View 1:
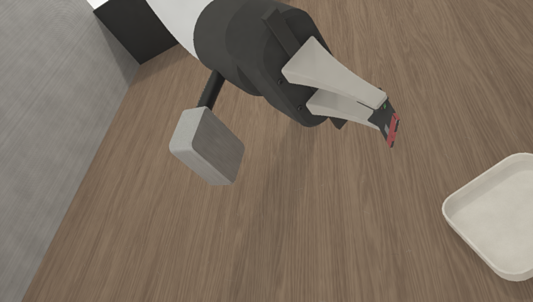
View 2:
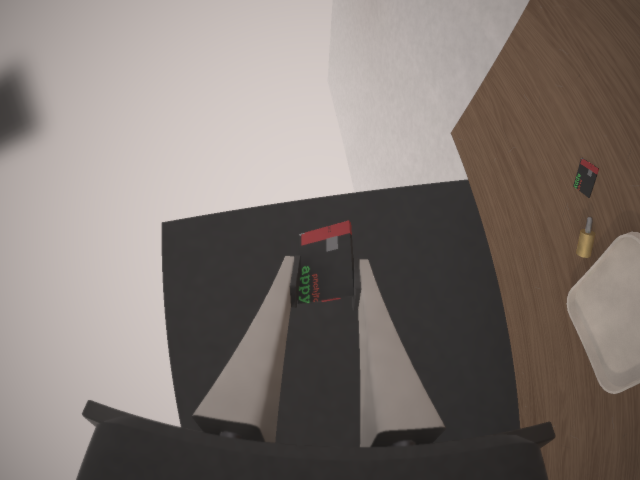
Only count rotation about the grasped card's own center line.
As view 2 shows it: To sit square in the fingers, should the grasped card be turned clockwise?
yes
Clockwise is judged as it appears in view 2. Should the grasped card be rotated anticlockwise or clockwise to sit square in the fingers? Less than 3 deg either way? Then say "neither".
clockwise
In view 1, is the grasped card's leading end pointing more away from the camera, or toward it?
toward
